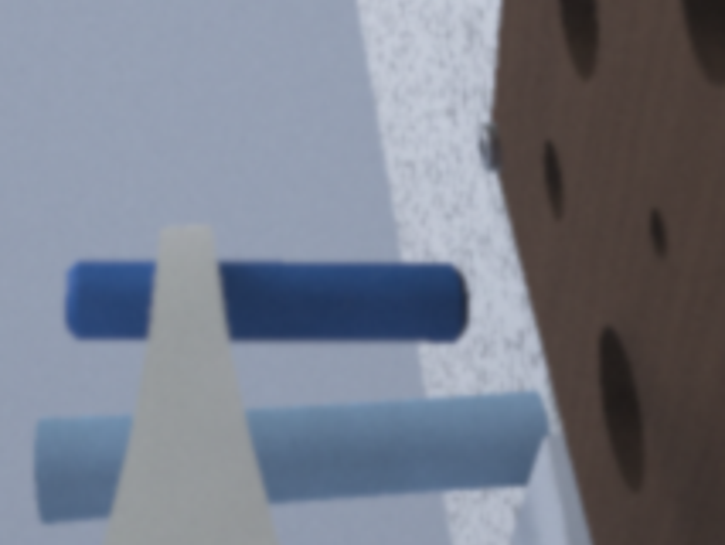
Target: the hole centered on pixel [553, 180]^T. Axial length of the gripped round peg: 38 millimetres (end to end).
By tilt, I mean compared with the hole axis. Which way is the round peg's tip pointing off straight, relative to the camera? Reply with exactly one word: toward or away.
away
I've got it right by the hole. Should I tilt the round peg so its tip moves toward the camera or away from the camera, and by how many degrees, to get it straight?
Tip toward the camera, 4°
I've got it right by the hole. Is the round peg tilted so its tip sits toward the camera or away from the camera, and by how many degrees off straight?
Tip away from the camera, 4°
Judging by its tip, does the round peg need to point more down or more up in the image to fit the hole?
up
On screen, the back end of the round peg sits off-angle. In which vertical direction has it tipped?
Up
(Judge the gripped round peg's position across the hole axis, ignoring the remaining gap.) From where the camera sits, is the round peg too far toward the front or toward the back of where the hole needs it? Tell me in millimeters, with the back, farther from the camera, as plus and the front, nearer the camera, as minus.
-13.9 mm
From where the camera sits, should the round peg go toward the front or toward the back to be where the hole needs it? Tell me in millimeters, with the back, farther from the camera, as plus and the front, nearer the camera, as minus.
+13.9 mm
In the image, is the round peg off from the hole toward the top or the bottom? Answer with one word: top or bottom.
bottom
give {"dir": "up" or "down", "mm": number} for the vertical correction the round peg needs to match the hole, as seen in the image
{"dir": "up", "mm": 11.3}
